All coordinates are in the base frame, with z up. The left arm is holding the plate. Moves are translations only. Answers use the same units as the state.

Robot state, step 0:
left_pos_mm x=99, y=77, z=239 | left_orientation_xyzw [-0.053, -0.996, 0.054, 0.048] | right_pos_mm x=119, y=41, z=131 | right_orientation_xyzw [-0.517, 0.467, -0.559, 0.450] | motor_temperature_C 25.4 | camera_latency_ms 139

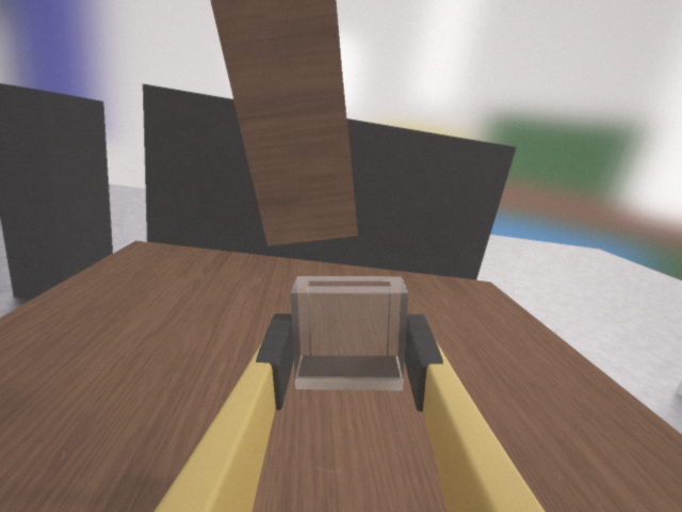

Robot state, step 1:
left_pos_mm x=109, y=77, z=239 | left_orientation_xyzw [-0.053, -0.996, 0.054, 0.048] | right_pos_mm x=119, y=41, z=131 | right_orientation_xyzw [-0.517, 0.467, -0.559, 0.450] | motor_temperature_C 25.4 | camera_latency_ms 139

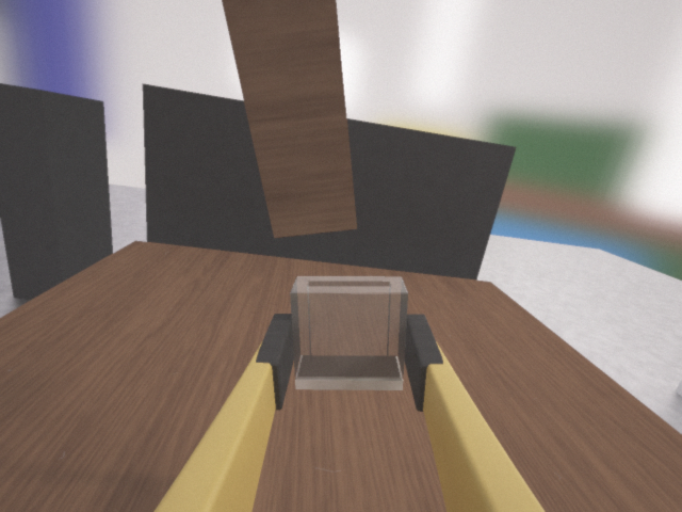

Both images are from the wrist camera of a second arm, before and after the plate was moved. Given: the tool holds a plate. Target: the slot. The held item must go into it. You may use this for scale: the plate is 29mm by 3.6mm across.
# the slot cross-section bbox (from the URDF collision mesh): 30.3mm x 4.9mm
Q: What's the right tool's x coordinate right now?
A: 119
